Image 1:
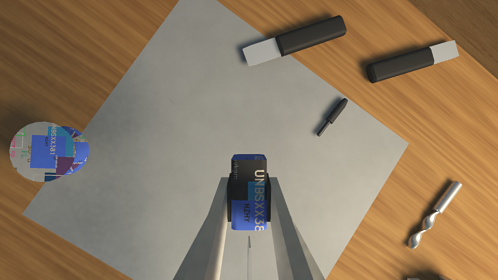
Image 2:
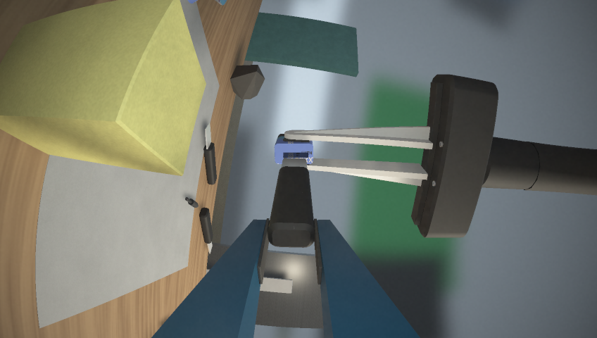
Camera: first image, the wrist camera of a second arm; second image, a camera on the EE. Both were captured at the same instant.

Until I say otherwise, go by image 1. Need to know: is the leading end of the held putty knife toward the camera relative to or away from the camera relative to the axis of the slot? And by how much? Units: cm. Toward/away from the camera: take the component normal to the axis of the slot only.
away, 0.06 cm
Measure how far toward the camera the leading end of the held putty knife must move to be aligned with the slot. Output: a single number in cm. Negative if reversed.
0.06
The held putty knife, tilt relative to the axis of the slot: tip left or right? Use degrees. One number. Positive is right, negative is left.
0
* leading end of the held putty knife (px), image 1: (249, 241)
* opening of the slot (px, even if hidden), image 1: (250, 221)
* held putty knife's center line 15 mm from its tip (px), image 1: (249, 268)
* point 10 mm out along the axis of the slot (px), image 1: (250, 239)
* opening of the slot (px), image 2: (295, 155)
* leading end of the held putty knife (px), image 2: (294, 158)
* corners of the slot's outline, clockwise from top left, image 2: (283, 152), (308, 152), (308, 157), (283, 157)
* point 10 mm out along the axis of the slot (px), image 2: (295, 158)
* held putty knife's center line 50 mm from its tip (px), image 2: (293, 185)
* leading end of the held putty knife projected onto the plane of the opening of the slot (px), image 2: (294, 154)
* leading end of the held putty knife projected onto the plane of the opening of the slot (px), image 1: (249, 220)
